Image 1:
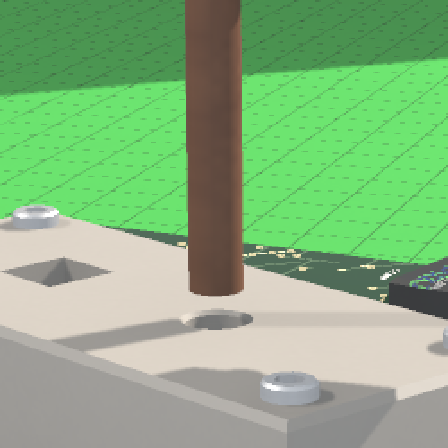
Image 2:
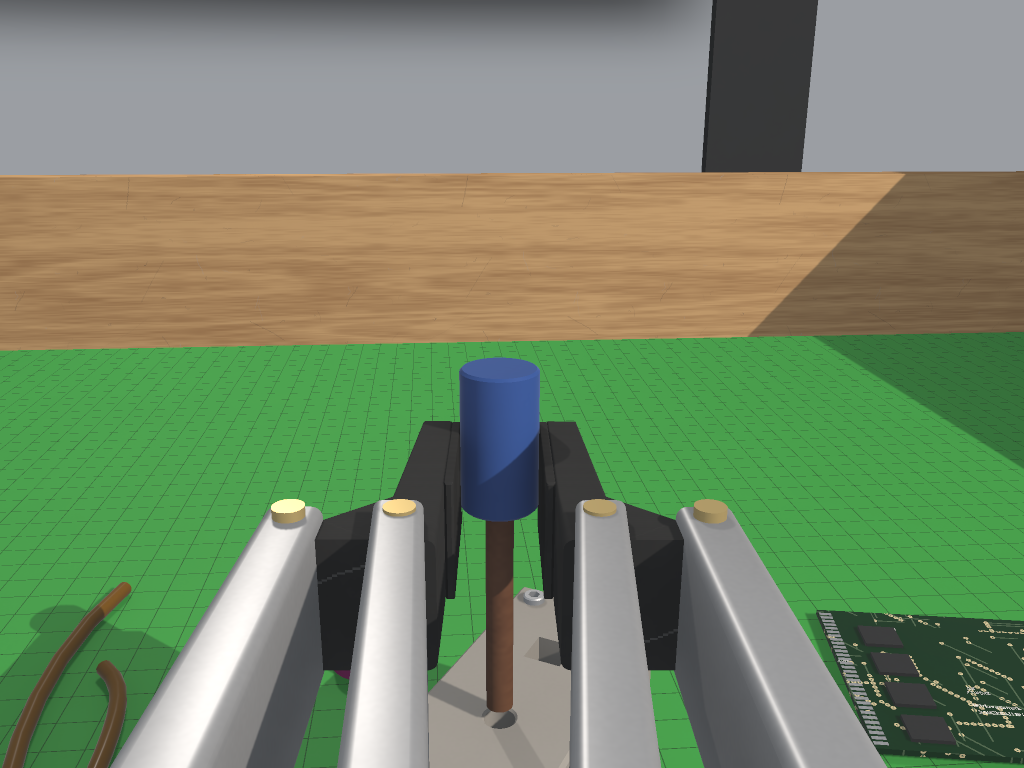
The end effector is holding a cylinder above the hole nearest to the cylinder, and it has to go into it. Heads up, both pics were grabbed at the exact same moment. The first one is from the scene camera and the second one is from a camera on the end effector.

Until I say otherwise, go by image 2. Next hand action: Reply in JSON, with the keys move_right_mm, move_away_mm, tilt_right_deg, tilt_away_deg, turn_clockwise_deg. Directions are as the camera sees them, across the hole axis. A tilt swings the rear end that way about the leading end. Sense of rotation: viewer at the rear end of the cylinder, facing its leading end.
{"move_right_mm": 0.0, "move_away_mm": 0.0, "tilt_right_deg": 0, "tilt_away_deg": 0, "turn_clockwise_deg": 0}
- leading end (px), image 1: (216, 289)
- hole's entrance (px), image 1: (216, 319)
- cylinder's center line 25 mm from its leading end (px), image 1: (213, 30)
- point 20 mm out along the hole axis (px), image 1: (213, 115)
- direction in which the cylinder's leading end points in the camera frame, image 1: [0.01, 0.94, 0.33]
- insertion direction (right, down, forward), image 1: [0.01, 0.95, 0.33]
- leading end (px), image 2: (499, 704)
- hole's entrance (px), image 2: (499, 716)
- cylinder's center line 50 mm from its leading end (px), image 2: (499, 470)
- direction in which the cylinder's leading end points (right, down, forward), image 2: [0.00, 0.95, 0.30]
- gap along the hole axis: 3 mm
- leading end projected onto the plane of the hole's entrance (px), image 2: (499, 717)
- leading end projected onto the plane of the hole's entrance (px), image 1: (216, 319)
